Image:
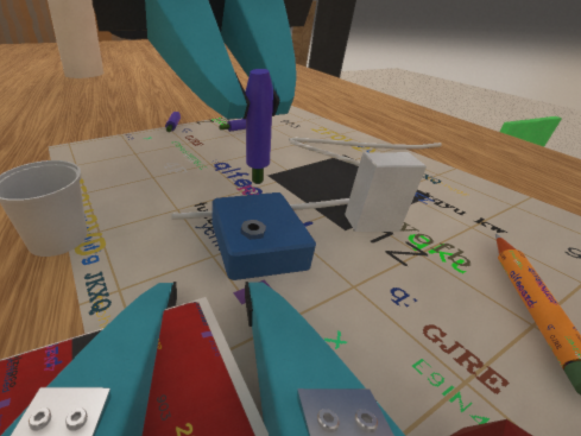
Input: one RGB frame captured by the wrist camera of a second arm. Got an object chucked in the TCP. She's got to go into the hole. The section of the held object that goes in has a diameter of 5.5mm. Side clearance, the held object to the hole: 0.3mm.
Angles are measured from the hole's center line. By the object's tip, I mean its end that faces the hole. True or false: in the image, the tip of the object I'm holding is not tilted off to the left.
True
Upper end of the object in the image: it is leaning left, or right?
left
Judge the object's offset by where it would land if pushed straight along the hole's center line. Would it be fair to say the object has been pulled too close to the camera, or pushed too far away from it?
pushed
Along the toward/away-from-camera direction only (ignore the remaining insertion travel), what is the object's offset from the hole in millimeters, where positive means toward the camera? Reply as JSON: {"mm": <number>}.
{"mm": -9}
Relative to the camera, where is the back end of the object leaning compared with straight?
Toward the camera
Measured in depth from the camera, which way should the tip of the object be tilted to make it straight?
Toward the camera
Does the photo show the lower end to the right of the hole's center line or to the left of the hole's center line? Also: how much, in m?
0.000 m
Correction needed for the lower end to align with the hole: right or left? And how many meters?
0.000 m
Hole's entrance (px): (253, 227)
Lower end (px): (257, 181)
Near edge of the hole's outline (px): (253, 230)
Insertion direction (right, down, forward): [0.00, 0.84, 0.55]
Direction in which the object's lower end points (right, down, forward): [0.08, 0.78, 0.62]
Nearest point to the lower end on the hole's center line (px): (256, 191)
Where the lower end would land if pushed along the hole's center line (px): (254, 216)
